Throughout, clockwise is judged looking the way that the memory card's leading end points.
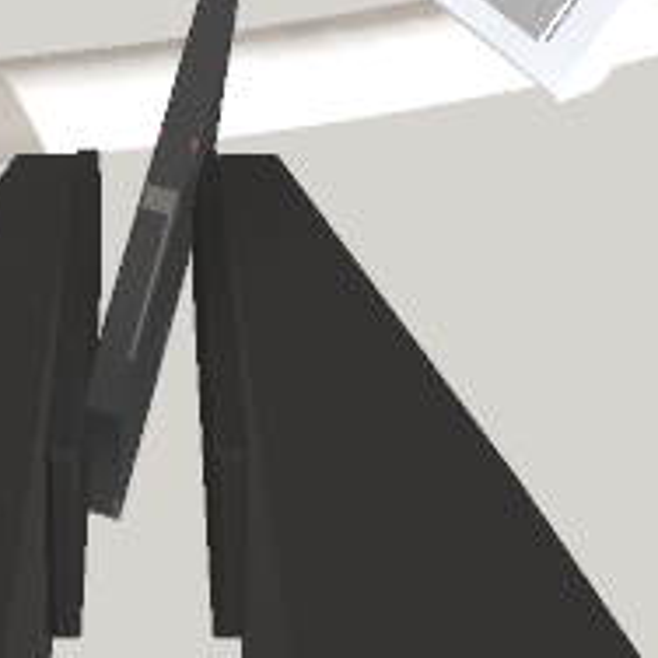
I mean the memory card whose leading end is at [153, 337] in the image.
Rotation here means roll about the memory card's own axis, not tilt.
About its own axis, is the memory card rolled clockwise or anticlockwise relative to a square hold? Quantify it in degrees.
clockwise, 16 degrees
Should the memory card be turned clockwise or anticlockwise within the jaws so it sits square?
anticlockwise
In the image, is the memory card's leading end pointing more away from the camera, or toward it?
away
